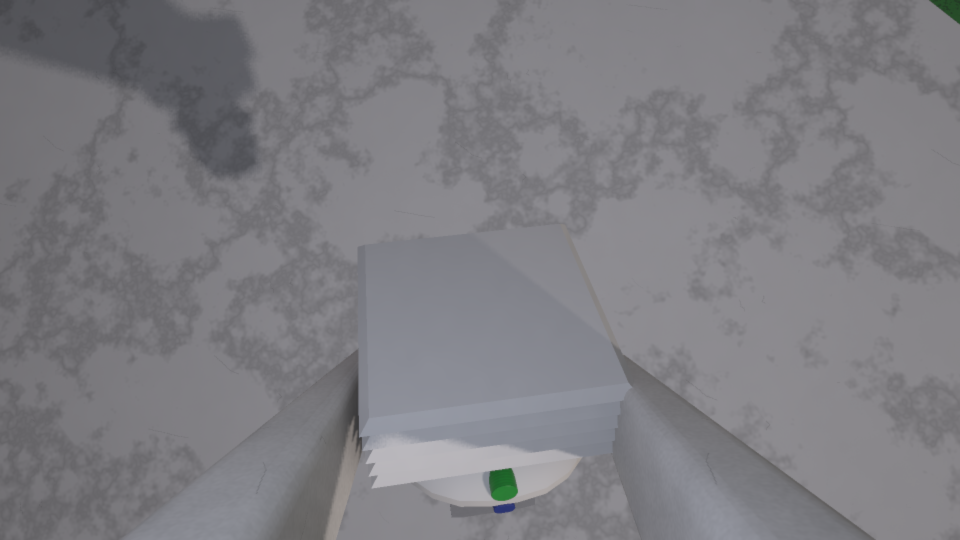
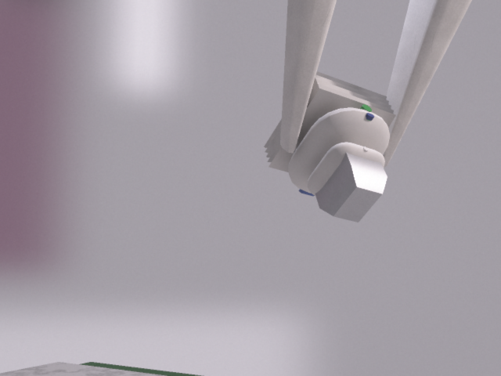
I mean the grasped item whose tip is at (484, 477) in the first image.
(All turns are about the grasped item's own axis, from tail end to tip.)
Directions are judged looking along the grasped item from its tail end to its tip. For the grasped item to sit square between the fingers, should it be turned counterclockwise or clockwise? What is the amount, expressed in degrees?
clockwise, 8 deg
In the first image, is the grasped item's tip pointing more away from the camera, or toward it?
away
